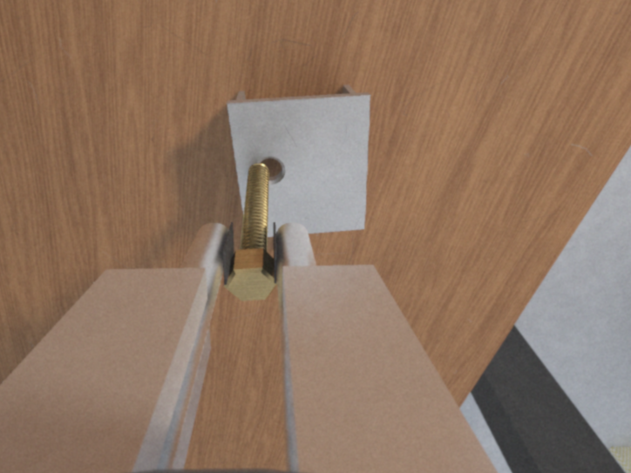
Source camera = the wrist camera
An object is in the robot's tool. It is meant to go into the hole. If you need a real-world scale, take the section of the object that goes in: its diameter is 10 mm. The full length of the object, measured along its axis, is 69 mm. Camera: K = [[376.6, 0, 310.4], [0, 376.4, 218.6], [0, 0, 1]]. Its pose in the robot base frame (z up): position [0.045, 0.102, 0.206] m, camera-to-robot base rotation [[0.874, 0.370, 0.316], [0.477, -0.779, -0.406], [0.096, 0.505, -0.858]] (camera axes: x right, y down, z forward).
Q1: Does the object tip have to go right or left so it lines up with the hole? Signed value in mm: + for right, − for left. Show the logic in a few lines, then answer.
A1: Tip at (258, 171), hole at (270, 170)
Gap along the axis ≈ 0.9 mm
Pushed straight in, it lands at (258, 170)
Its miss has a component of 11.5 px left
Scale that way ≈ 2.16 px/mm
Offset = 11.5 / 2.16 = 5.3 mm
Answer: 5.3
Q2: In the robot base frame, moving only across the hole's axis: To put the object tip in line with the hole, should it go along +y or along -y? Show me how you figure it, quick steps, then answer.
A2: Move right ≈ 5.3 mm, along [0.92, 0.40, 0.00]
Move farther from the camera ≈ -0.3 mm, along [0.40, -0.92, 0.00]
y: 5.3 × 0.4 + -0.3 × -0.92 = 2.4 mm
Answer: +y
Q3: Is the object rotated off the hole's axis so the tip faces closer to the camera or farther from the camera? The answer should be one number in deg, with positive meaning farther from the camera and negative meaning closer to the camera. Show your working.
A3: If it were straight, the object would be seen about 23° from end-on
It's seen about 33° from end-on
Its back end leans 33 - 23 = 10° farther from the camera, so its tip points closer to the camera
Answer: -10
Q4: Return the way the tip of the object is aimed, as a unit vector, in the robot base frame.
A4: [-0.06, 0.16, -0.99]
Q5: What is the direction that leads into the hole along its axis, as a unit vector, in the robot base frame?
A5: [0.00, 0.00, -1.00]
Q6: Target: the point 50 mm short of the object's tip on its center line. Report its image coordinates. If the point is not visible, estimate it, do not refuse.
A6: (253, 246)
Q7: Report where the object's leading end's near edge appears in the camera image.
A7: (258, 162)
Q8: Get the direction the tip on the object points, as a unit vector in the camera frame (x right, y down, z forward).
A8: [-0.07, -0.64, 0.76]
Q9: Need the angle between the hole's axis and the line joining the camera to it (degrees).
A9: 23 degrees
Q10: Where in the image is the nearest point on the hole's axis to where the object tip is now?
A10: (270, 171)
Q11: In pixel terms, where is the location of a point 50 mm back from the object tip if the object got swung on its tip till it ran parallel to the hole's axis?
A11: (255, 228)
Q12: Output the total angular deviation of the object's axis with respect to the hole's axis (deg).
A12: 10 degrees
